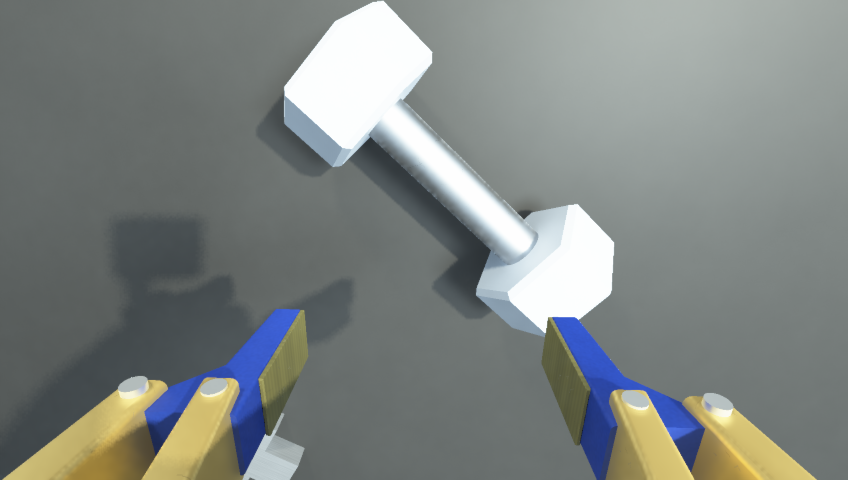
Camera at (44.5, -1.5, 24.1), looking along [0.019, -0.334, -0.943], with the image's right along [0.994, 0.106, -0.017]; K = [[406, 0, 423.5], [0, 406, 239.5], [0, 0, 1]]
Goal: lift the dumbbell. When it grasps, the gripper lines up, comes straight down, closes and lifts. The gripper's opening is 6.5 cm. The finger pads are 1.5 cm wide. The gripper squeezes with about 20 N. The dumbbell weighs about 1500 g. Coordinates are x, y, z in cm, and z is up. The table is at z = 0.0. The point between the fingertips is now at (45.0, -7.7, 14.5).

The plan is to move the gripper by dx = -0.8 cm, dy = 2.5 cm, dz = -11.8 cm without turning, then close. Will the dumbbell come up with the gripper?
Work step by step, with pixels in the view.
Open fingertips: (357, 167) and (480, 170)
Their height above the table: 2.7 cm
Way in: a finger hits the dumbbell at (336, 158).
Answer: No

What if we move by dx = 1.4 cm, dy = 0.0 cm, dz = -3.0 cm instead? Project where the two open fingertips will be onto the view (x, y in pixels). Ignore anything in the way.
(372, 289) and (561, 294)

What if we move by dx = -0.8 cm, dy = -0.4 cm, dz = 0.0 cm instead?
(277, 341) and (512, 348)

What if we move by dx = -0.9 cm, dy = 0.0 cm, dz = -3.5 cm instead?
(309, 276) and (492, 281)

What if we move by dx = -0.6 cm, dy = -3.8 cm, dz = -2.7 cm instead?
(310, 381) and (487, 386)

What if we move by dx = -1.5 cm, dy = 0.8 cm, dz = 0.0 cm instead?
(250, 302) and (494, 308)

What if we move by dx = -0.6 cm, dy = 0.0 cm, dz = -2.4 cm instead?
(310, 290) and (507, 296)
